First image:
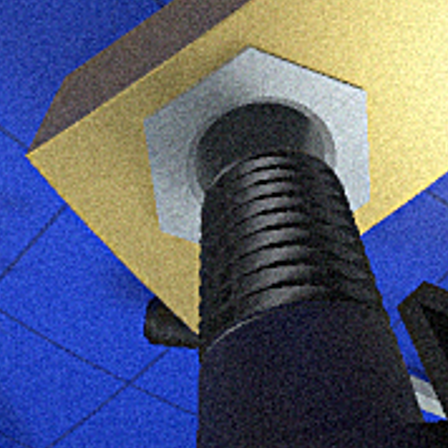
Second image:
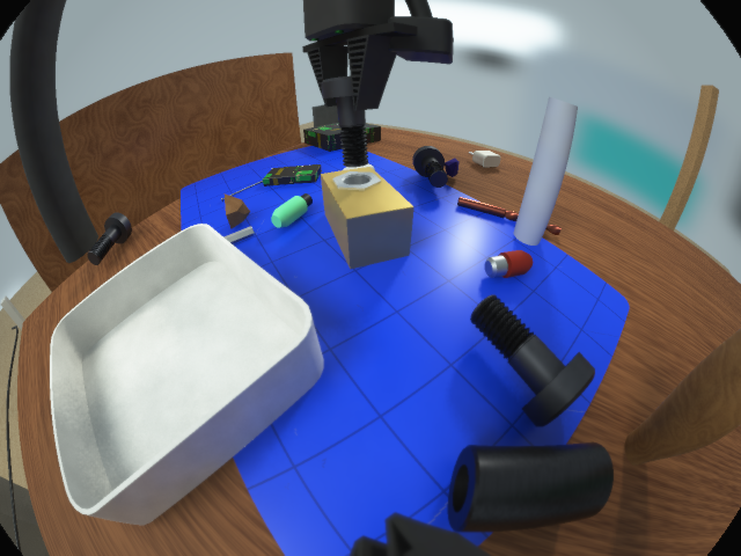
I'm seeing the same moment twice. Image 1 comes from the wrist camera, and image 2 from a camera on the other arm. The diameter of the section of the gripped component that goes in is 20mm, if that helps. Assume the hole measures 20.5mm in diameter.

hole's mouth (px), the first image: [261, 165]
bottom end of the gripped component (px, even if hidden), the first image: [273, 206]
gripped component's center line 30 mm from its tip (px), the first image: [299, 364]
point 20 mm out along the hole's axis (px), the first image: [282, 233]
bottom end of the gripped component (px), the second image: [355, 164]
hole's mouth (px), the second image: [356, 179]
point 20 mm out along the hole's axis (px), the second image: [355, 155]
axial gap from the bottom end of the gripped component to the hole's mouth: 13 mm
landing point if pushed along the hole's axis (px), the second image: [356, 179]
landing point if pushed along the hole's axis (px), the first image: [261, 165]
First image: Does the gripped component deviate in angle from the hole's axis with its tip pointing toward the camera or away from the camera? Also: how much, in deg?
toward, 2.8°
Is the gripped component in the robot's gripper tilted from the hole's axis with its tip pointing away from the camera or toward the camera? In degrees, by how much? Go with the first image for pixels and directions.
toward, 2.8°
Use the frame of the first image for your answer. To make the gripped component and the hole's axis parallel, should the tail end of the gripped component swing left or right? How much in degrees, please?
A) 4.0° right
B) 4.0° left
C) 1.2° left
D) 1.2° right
A
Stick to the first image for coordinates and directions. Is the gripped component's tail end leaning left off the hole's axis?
yes
